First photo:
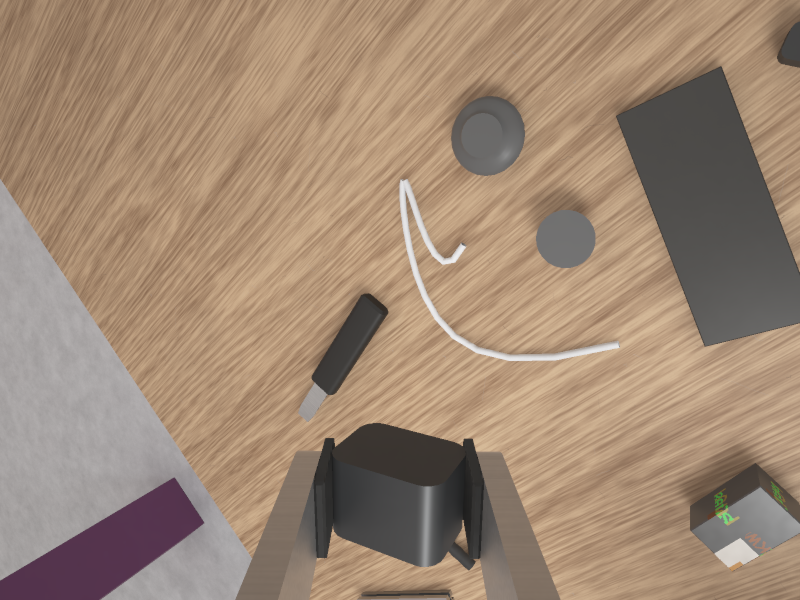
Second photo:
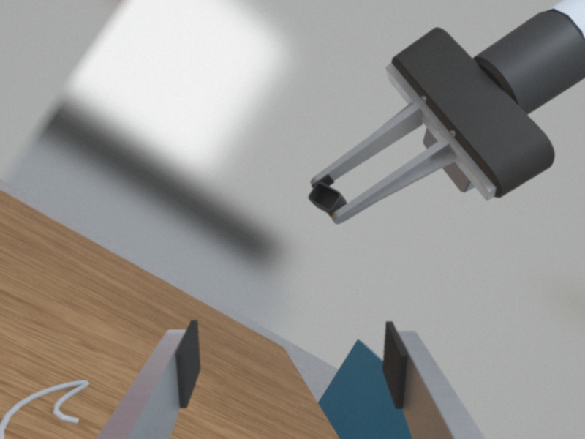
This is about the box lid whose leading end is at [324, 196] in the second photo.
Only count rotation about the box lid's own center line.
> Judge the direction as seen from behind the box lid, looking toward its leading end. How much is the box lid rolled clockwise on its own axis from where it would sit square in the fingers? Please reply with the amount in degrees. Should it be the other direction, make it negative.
+26.9
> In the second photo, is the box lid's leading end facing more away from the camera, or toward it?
toward
